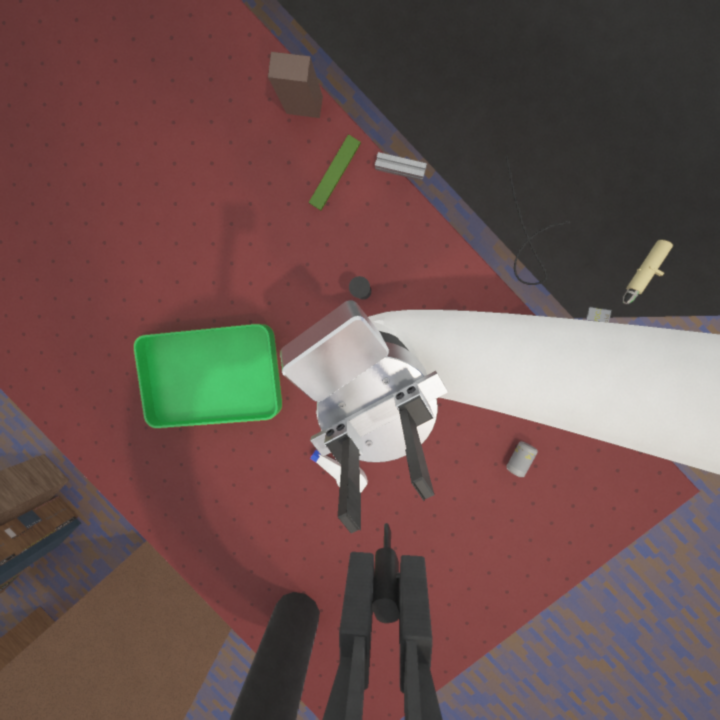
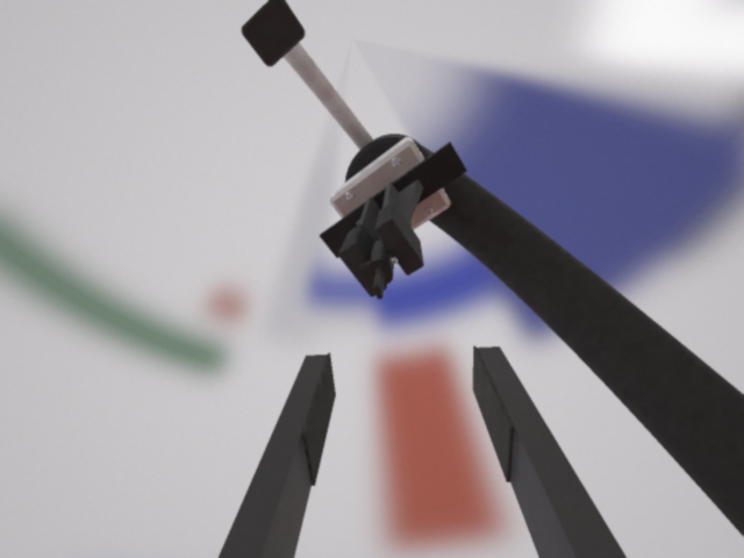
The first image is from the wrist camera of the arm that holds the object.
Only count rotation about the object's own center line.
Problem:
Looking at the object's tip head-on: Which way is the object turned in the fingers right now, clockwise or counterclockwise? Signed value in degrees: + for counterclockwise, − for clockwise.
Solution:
-18

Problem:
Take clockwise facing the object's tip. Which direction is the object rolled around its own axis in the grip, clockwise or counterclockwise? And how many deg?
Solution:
clockwise, 18°

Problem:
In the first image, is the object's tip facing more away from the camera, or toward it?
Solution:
away
